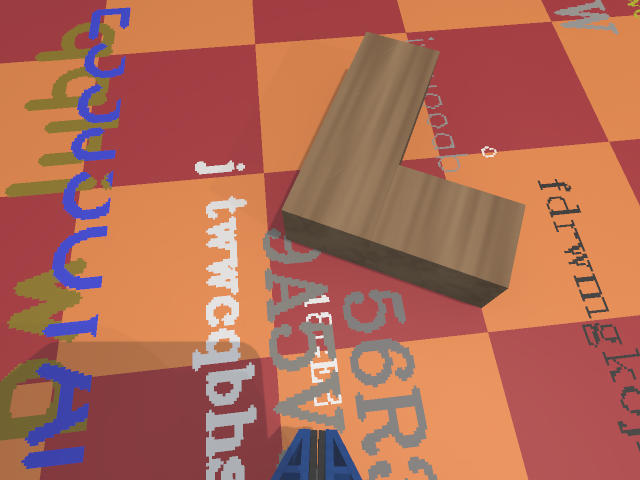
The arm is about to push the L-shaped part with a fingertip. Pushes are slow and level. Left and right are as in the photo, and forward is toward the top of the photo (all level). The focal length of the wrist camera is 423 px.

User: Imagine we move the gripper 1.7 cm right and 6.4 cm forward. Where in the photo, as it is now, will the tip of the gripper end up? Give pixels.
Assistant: (376, 205)

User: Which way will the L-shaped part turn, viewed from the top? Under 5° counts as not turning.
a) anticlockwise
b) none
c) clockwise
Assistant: b

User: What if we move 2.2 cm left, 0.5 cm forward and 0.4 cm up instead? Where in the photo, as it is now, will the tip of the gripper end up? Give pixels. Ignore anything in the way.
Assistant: (214, 433)

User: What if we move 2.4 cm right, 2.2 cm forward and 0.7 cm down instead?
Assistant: (409, 361)
